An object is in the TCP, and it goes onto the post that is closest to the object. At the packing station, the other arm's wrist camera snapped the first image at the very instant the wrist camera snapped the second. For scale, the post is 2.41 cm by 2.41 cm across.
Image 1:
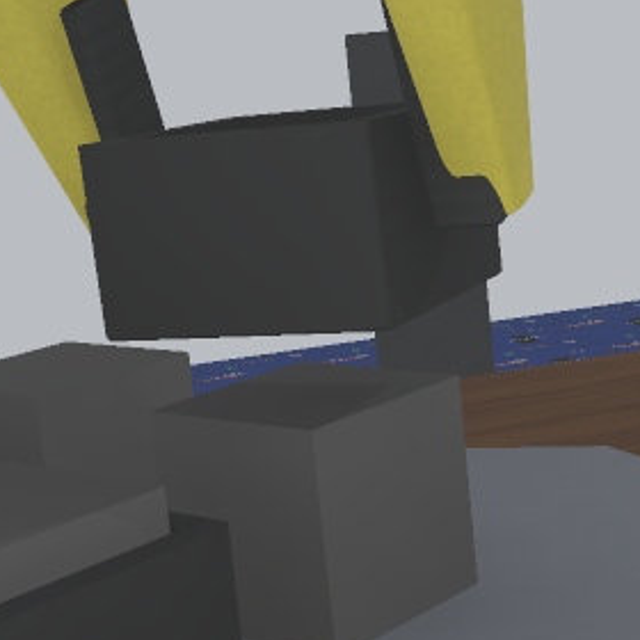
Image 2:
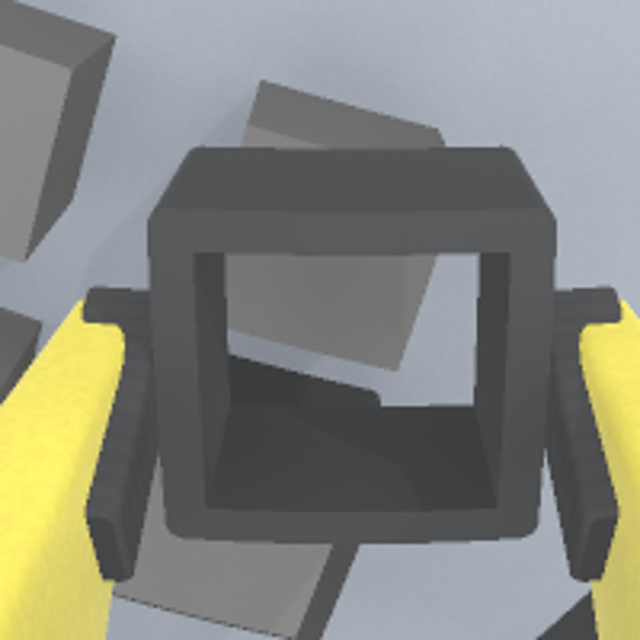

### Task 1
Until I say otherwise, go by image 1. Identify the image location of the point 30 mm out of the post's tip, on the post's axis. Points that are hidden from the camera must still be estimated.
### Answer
(276, 121)
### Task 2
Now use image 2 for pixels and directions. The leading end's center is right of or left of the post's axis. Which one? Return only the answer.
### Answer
Right
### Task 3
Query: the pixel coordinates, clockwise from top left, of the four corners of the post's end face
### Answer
(246, 124), (462, 182), (397, 371), (190, 318)
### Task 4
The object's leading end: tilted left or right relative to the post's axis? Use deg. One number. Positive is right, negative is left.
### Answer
1
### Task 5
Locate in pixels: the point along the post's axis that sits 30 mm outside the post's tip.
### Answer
(323, 380)
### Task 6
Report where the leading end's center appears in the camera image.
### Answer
(352, 300)
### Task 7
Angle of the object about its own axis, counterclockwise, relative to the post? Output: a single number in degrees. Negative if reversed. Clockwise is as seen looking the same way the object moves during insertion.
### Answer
16
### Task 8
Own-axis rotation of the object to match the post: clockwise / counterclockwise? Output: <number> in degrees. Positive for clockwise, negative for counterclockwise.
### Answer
16
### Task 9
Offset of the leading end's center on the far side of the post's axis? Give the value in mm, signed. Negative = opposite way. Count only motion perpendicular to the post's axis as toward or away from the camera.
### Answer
1.3
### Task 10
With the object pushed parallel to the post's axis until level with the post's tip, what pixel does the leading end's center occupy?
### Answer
(349, 264)
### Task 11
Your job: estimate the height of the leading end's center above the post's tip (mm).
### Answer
10.1 mm
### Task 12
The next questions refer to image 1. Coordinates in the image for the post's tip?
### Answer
(305, 392)
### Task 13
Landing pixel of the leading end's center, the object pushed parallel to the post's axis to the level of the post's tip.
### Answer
(323, 395)
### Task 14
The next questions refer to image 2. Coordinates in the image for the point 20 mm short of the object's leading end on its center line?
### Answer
(352, 391)
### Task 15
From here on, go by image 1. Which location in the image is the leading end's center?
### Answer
(314, 305)
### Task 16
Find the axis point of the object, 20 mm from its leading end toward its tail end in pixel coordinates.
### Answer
(290, 120)
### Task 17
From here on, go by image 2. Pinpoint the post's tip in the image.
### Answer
(324, 254)
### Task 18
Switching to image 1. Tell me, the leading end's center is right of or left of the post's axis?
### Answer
Right
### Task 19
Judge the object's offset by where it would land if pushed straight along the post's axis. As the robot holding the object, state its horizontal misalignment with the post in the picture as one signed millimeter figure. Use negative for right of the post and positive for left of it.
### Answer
-1.9 mm
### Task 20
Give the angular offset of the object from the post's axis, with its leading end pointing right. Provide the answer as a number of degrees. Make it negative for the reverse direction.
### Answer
1
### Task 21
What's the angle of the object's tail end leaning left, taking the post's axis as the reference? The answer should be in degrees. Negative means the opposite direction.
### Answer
1
